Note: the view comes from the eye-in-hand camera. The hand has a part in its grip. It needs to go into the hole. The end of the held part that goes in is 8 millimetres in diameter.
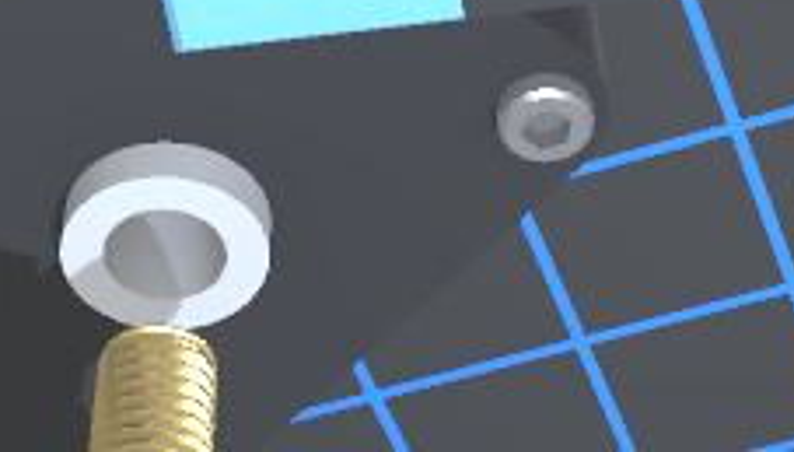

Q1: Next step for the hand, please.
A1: It's lined up and straight, so push it straight in.
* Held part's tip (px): [158, 363]
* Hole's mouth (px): [164, 255]
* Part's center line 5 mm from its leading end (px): [153, 424]
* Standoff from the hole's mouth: 9.6 mm
